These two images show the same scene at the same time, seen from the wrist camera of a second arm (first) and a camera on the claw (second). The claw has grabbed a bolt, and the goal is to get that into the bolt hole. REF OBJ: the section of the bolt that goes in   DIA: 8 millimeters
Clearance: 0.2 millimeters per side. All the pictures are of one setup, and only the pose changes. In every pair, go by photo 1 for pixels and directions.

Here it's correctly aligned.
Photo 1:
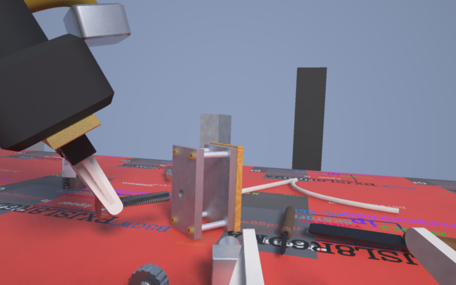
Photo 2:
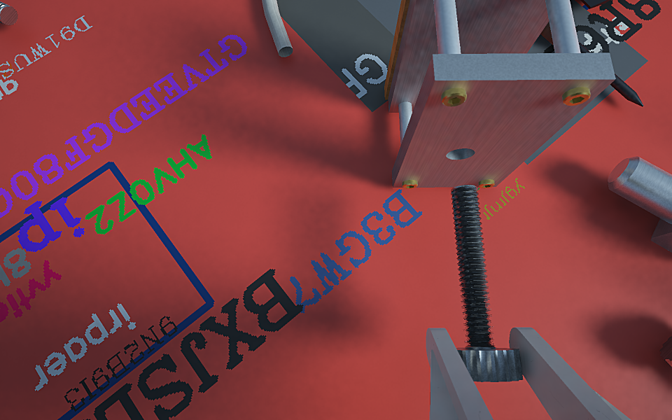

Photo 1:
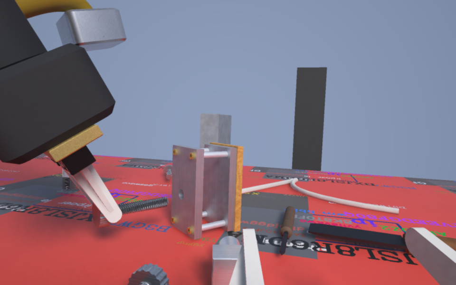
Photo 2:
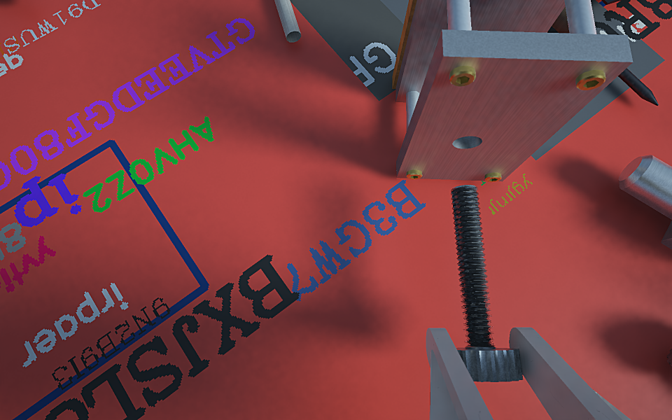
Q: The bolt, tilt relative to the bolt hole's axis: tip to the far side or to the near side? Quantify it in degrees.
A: 2.3 degrees to the far side
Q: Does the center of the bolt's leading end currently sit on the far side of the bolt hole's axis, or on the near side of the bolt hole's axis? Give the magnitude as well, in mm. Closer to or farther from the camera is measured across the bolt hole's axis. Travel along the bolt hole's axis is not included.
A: 2 mm to the far side
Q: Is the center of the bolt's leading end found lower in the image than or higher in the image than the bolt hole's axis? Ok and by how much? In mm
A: 4 mm lower
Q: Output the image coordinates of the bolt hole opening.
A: (181, 194)
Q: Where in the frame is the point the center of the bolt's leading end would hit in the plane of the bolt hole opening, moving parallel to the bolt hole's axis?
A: (180, 199)
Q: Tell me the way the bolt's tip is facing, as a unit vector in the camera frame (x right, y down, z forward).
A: [0.77, -0.03, 0.64]
